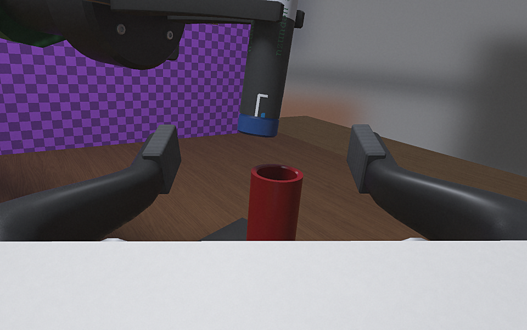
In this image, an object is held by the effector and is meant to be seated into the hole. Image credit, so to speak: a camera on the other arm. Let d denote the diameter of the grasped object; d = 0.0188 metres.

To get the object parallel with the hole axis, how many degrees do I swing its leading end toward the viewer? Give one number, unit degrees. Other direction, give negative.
-7
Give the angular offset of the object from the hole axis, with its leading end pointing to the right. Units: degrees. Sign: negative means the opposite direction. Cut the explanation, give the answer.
-4
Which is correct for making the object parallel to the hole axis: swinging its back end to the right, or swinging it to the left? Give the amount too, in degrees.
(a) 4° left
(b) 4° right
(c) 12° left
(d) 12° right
a
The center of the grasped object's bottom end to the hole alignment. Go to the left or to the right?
Right
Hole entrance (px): [277, 172]
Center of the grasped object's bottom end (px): [256, 134]
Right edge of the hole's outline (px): [297, 174]
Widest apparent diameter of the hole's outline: 40 px
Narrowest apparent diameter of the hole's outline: 14 px
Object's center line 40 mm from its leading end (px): [269, 44]
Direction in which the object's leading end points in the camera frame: [-0.15, 0.97, 0.21]
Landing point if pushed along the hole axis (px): [254, 168]
